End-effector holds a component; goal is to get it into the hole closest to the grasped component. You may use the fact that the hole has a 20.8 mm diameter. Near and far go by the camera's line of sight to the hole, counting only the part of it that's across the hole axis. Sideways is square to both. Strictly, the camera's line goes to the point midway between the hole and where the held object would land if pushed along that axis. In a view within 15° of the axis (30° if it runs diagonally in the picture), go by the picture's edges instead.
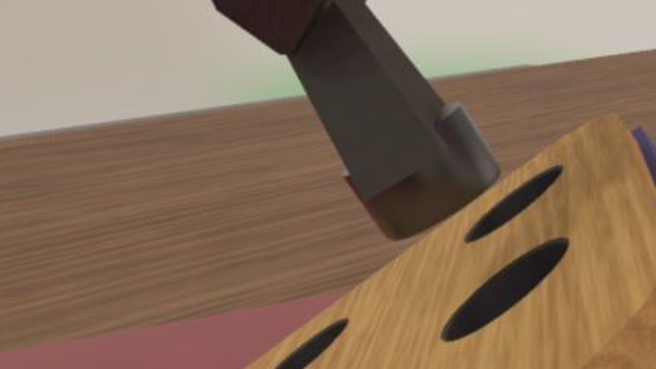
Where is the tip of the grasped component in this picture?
x=445, y=205

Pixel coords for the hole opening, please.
x=504, y=288

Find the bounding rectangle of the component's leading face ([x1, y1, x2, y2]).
[390, 170, 500, 241]

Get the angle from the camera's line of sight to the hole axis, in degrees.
77

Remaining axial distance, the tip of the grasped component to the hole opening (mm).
13 mm

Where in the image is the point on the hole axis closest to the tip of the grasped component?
x=443, y=213

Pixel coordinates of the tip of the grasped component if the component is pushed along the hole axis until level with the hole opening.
x=505, y=278

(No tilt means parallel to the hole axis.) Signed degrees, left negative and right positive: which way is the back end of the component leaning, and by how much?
+6°

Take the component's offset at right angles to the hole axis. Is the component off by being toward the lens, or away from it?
Away from the lens, 5 mm.

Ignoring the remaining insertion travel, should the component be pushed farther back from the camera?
No.
